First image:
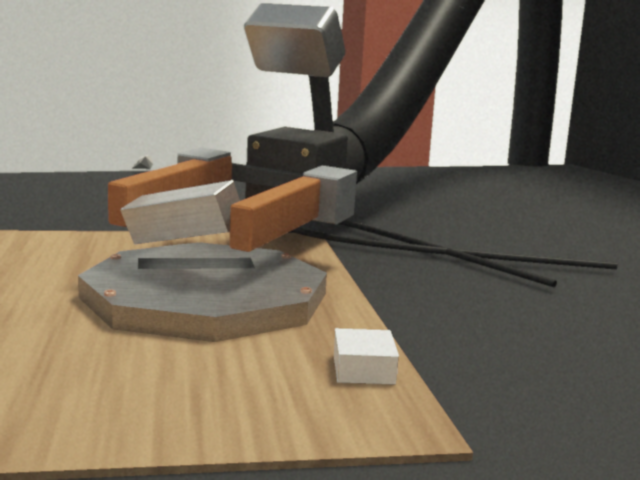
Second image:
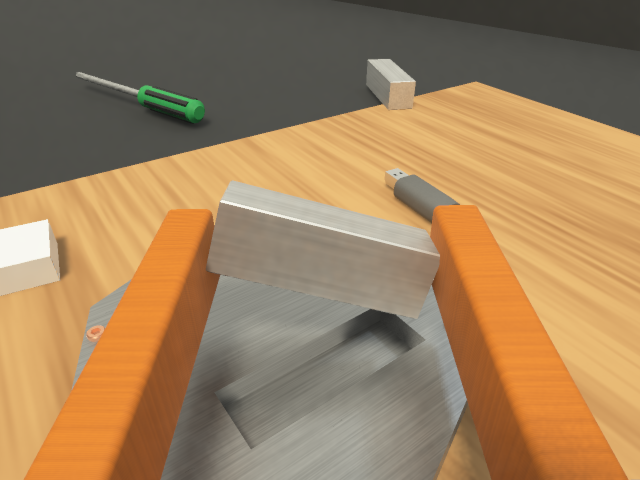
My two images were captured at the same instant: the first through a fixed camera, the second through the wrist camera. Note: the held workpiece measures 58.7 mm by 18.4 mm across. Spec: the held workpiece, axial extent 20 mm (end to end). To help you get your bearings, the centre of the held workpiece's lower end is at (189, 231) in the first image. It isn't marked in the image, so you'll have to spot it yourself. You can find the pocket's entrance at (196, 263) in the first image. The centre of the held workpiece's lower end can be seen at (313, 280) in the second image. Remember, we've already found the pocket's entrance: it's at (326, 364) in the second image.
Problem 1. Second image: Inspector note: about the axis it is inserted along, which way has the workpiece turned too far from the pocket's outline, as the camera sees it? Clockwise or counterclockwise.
clockwise

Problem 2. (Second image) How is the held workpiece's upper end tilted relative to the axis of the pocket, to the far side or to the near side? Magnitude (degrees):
far side, 13°

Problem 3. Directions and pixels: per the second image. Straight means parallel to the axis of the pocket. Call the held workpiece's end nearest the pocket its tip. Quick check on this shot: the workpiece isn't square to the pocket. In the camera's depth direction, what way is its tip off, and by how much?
Toward the camera, 13°

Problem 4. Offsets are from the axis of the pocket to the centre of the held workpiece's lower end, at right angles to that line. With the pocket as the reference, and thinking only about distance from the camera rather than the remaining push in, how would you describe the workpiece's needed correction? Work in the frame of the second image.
Closer to the camera

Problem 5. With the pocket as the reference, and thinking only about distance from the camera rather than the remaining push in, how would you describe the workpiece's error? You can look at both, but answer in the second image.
Further from the camera than the target

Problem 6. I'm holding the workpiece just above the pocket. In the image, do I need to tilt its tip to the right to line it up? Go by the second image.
Yes
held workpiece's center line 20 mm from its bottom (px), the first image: (175, 195)
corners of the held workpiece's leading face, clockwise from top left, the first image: (135, 244), (154, 230), (244, 218), (227, 232)
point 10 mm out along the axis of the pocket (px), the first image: (196, 245)
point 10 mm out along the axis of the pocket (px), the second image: (327, 340)
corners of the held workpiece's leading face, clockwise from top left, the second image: (218, 244), (403, 288), (414, 318), (207, 271)
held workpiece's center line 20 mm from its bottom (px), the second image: (333, 217)
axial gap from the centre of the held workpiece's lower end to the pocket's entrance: 21 mm
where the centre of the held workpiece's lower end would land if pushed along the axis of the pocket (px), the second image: (314, 331)
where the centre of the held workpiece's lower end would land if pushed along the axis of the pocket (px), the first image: (188, 270)

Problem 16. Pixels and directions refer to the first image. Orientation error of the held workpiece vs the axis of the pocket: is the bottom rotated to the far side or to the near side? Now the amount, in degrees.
far side, 2°

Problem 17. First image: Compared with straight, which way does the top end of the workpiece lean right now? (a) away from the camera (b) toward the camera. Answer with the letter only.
b
